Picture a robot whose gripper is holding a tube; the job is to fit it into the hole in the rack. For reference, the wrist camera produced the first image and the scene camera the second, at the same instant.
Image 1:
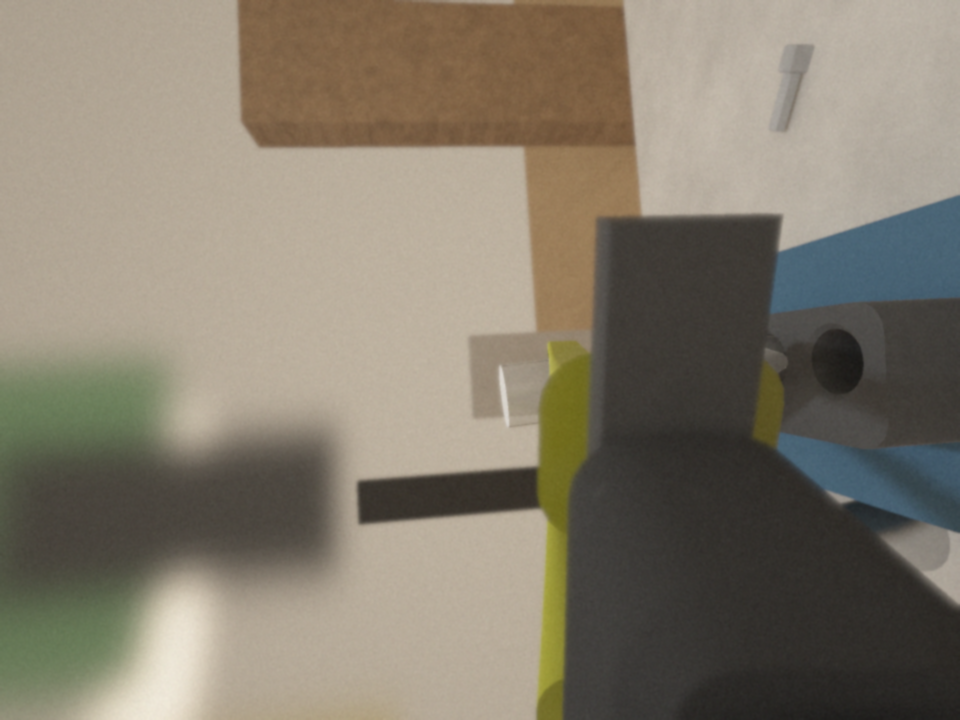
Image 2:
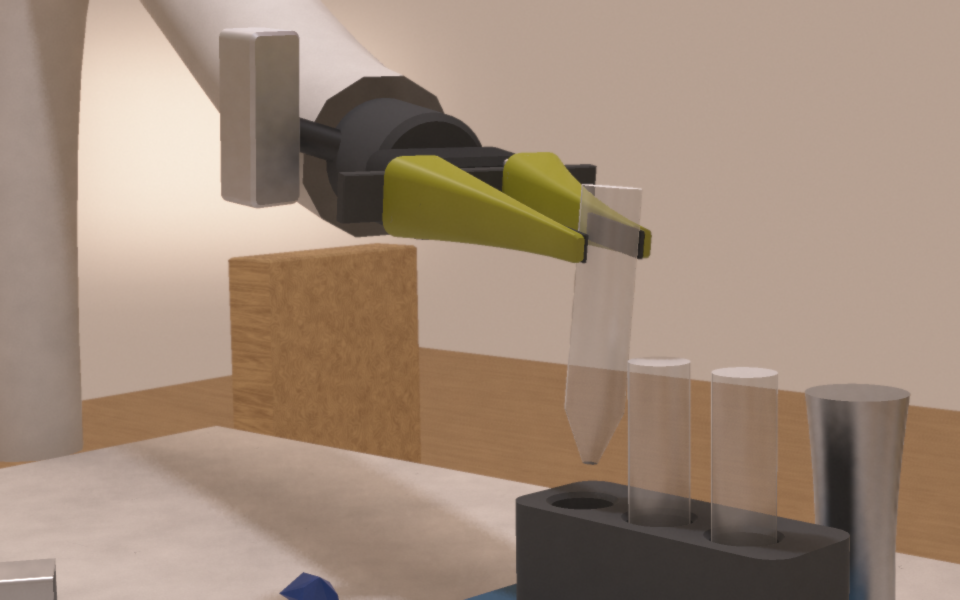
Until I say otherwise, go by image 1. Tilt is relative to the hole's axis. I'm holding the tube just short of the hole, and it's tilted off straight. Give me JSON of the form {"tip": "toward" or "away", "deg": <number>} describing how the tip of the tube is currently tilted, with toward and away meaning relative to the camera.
{"tip": "toward", "deg": 3.2}

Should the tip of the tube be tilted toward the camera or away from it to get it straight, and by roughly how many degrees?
Away from the camera, 3.2°

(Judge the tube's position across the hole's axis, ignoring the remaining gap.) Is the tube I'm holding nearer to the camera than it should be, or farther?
It's farther than it should be.

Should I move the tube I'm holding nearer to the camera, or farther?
I should move it nearer.

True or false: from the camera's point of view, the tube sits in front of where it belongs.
False

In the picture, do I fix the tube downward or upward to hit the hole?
Fix it downward in the picture.

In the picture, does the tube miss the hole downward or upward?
It misses upward in the picture.

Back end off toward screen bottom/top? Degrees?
Toward screen bottom, 3.8°
